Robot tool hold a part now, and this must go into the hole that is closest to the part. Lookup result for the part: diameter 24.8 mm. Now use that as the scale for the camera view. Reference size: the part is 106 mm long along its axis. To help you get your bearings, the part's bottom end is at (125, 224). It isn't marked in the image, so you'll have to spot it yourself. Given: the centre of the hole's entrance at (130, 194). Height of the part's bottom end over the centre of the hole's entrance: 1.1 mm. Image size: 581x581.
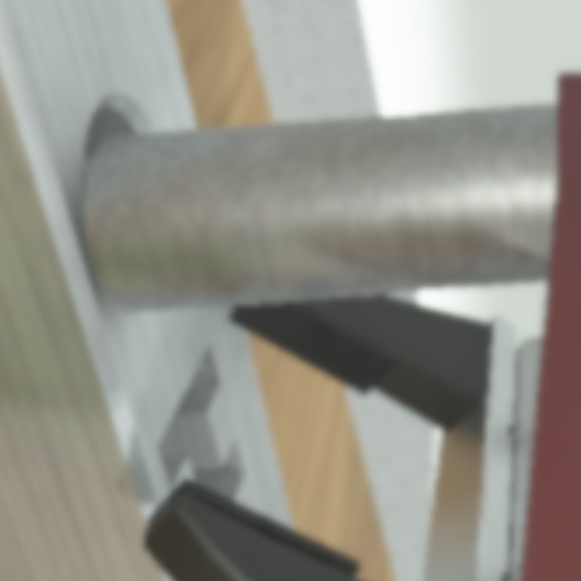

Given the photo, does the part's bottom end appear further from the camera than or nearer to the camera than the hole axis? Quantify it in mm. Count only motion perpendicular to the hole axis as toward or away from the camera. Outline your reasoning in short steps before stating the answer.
Leading end at (125, 224), hole at (130, 194)
Gap along the axis ≈ 1.1 mm
Pushed straight in, it lands at (117, 225)
Its miss has a component of 15.7 px nearer to the camera
Scale that way ≈ 2.95 px/mm
Offset = 15.7 / 2.95 = 5.3 mm
So: Nearer, 5.3 mm
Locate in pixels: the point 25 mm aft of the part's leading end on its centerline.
(304, 211)
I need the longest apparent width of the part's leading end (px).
177 px
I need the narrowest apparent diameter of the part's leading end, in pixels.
75 px
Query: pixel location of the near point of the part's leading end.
(85, 228)
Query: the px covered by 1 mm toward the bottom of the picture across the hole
6.9
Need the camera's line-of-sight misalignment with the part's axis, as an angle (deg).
67 degrees
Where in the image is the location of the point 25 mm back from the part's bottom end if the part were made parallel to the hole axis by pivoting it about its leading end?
(304, 211)
